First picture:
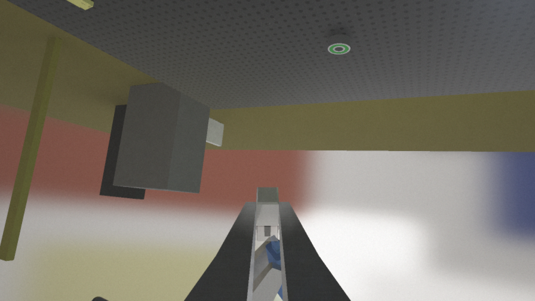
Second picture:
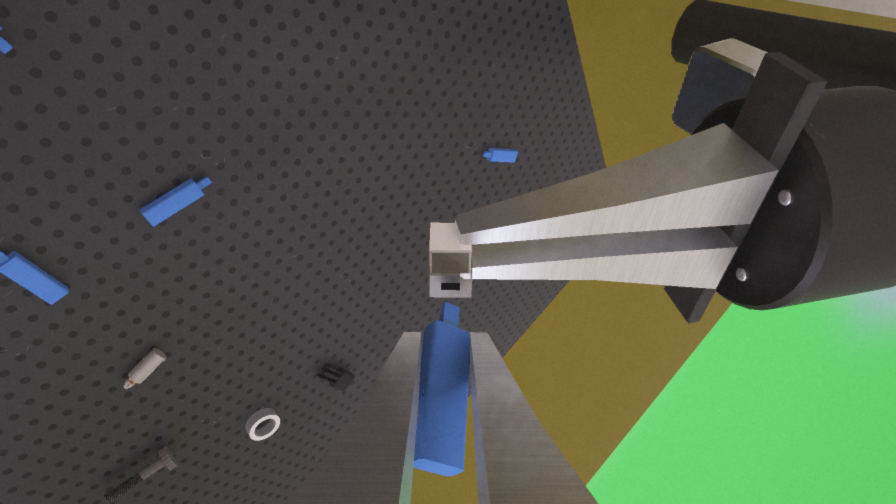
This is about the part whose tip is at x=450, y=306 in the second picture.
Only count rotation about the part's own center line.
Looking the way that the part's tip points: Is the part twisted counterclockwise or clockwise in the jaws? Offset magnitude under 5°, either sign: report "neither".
clockwise
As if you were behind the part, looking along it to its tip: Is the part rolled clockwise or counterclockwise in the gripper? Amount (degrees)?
31° clockwise
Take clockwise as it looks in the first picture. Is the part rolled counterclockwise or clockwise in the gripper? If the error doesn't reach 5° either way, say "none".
counterclockwise
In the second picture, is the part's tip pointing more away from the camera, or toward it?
away
